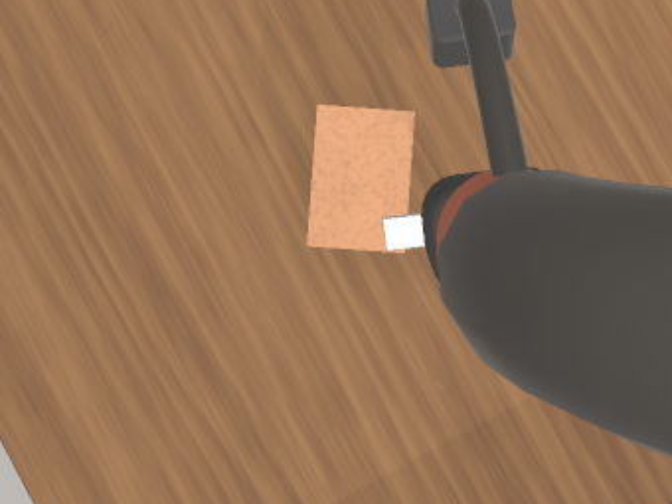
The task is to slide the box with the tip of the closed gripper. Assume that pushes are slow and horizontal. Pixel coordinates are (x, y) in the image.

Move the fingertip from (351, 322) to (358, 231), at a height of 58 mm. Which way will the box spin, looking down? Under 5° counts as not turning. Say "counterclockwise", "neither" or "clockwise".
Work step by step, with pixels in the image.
In the image, it goes mostly up.
The center of mass is at (362, 182).
The push's line passes through the center of mass.
Pushing up, through the center of mass, slides it with almost no turn.
Answer: neither
